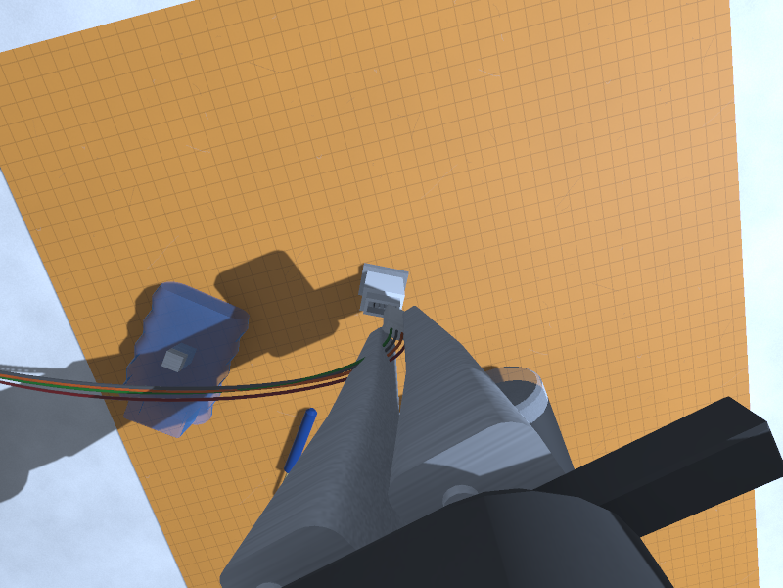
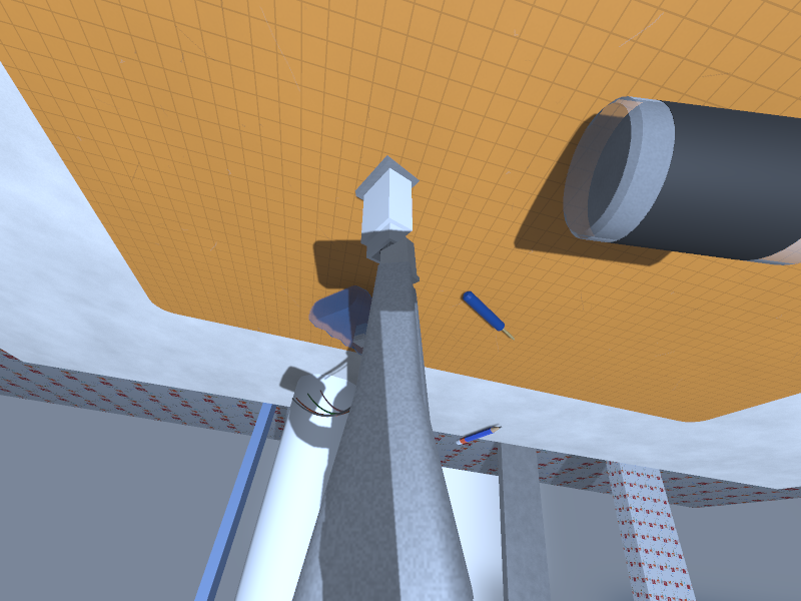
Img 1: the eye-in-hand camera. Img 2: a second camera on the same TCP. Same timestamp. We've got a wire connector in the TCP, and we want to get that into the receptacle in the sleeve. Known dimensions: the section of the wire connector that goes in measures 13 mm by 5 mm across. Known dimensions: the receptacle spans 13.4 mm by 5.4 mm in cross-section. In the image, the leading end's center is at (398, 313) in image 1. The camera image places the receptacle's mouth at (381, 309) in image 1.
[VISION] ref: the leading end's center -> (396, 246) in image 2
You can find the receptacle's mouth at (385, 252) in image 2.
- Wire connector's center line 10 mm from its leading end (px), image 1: (398, 323)
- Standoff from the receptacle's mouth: 2.2 mm

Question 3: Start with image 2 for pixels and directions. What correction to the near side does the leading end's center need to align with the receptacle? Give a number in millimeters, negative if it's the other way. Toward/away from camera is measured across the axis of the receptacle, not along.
-6.5

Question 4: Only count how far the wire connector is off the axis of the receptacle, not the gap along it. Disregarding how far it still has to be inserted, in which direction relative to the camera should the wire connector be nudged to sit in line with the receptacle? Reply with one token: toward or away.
away
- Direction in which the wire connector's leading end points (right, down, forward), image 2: [-0.06, -0.88, 0.48]
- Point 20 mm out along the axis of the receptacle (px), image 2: (384, 293)
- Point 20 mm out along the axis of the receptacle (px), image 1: (380, 327)

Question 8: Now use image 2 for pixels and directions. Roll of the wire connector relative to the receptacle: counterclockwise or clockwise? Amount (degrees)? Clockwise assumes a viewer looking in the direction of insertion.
14 degrees clockwise

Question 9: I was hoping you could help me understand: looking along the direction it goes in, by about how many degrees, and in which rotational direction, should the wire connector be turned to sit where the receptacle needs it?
14° counterclockwise

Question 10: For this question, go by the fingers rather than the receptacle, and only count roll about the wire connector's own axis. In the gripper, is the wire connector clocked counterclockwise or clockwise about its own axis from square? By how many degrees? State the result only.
29 degrees counterclockwise
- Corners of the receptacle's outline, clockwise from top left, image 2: (371, 257), (390, 241), (400, 246), (381, 262)
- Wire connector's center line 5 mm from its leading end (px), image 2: (397, 257)
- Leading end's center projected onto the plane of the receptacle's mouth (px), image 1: (398, 311)
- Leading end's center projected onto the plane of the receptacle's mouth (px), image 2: (396, 242)
